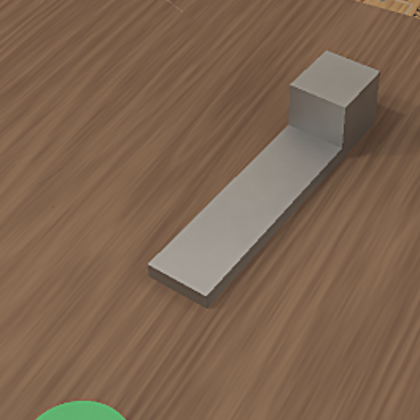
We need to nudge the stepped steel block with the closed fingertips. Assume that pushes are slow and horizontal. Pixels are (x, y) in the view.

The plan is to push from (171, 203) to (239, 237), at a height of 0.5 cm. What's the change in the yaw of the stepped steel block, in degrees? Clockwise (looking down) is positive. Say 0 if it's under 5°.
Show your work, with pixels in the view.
In the view, it goes mostly right.
The center of mass is at (299, 148). Projected to the push's height, it's at (298, 158).
The push's line passes below the center of mass.
Pushing right, below the center of mass, turns it counterclockwise.
Answer: -18
